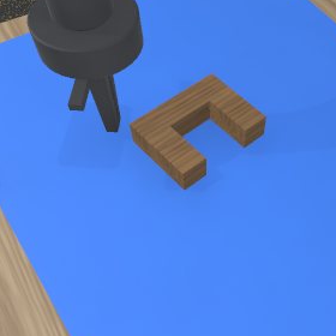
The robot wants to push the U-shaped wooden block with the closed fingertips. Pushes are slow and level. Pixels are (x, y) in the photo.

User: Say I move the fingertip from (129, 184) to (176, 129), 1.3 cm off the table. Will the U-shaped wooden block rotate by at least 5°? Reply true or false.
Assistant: true
